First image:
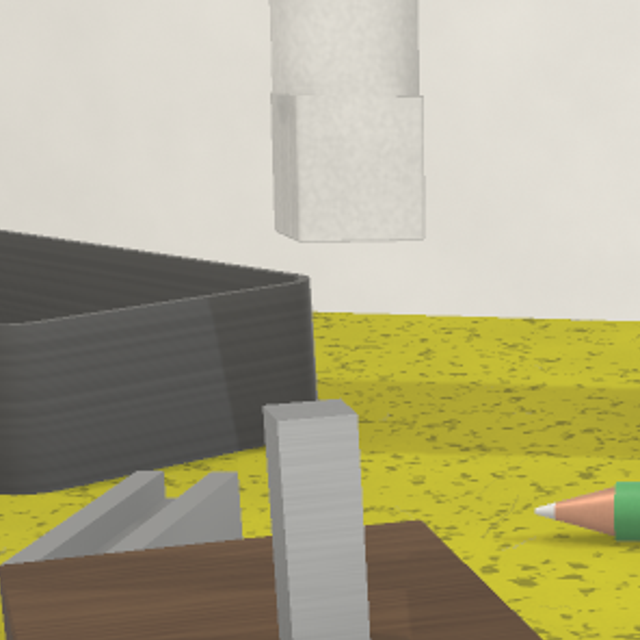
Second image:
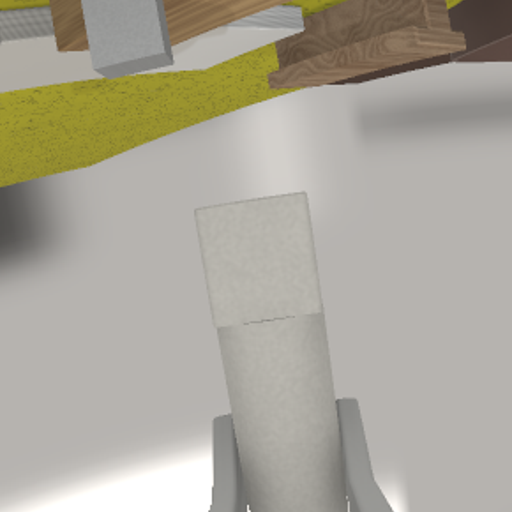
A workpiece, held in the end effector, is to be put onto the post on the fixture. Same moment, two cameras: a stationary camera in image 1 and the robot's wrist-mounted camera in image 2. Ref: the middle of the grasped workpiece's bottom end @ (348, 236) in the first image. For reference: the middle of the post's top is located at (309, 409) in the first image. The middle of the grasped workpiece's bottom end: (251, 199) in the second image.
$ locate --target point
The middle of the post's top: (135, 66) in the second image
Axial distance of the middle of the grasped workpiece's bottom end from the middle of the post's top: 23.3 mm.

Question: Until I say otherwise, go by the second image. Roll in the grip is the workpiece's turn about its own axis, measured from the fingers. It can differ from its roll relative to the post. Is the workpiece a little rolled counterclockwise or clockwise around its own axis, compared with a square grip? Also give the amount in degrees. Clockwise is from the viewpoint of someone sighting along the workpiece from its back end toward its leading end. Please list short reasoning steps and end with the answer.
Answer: Across its leading end, its midline runs from (199, 208) to (305, 192)
Square in the fingers, that would run from (199, 208) to (305, 192)
So it's rolled about 0°
Answer: 0°
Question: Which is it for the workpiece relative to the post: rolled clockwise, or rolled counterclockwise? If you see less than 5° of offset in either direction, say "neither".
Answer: neither
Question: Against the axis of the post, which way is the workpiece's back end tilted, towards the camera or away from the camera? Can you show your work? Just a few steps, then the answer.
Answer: Leading end at (251, 199)
30 mm back along its center line: (282, 399)
If it were straight, that would be at (286, 396)
The difference has a component of 2.7 px towards the camera
At about 2.21 px/mm, that's 2.7 / 2.21 = 1.2 mm
Its back end leans asin(1.2 / 30) = 2° that way, so its leading end points away from the camera
Answer: towards
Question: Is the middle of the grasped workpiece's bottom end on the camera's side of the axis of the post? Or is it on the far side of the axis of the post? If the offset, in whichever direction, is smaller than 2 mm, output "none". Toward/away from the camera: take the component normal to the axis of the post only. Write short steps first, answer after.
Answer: The second image: leading end at (251, 199), post at (135, 66)
The first image: leading end at (348, 236), post at (309, 409)
Let g be the gap along the axis, d the offset away from the second image's camera, and s the offset to the right in the second image
s ≈ 12.8 mm
In the second image it looks 21.7 mm out along the axis: 0.98 g + 0.2 d - 0.01 s = 21.7
In the first image it looks 5.9 mm across the axis (right is positive): -0.99 d + 0.1 s = 5.9
Solving: g = 23.2 mm, d = -4.7 mm
Answer: camera's side
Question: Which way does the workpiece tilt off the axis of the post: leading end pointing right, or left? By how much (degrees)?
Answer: 1° right
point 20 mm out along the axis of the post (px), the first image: (299, 251)
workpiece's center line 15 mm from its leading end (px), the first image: (346, 105)
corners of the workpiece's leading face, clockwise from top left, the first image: (272, 231), (393, 228), (427, 240), (300, 243)
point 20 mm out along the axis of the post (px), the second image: (159, 194)
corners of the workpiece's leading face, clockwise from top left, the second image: (192, 208), (307, 191), (303, 193), (205, 208)
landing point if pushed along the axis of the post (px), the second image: (223, 43)
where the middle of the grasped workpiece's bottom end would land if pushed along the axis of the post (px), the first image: (359, 428)
